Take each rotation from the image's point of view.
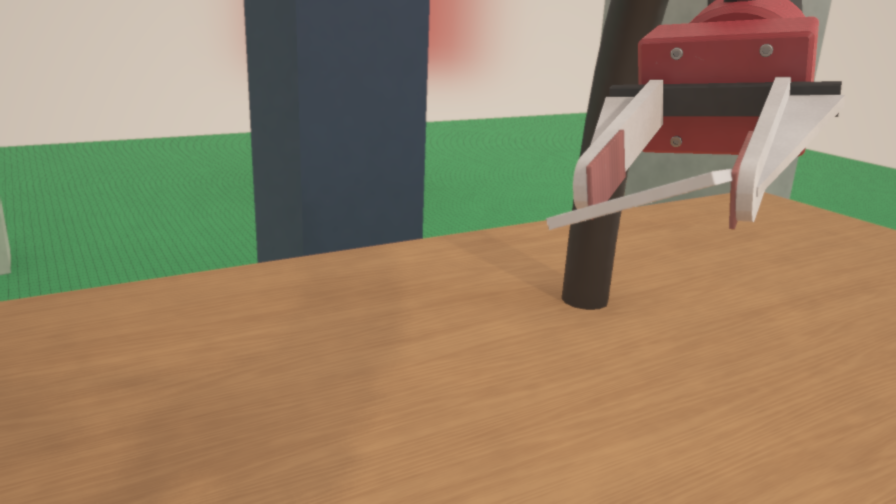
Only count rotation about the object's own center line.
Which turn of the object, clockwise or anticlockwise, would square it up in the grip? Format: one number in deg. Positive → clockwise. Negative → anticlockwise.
19
